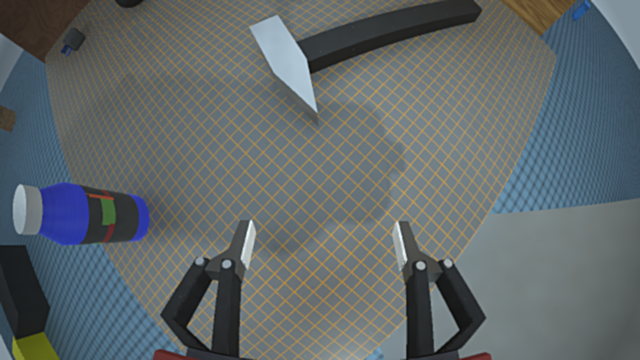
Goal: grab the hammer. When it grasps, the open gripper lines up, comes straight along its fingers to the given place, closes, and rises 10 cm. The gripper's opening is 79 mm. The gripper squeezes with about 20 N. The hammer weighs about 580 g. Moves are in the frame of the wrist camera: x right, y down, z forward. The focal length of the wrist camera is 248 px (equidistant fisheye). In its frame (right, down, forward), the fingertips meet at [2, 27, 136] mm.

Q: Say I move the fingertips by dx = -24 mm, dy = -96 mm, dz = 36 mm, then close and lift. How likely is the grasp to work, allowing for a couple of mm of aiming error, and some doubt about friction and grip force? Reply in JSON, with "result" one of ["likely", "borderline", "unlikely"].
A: {"result": "unlikely"}

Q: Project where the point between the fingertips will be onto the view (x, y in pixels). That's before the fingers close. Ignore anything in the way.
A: [289, 85]

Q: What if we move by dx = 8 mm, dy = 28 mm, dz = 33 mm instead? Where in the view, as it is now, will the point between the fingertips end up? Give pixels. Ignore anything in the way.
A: [334, 257]

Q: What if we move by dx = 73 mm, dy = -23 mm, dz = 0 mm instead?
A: [446, 185]

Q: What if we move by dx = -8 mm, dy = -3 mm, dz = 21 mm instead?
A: [310, 216]

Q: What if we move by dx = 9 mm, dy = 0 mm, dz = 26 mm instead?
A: [337, 220]
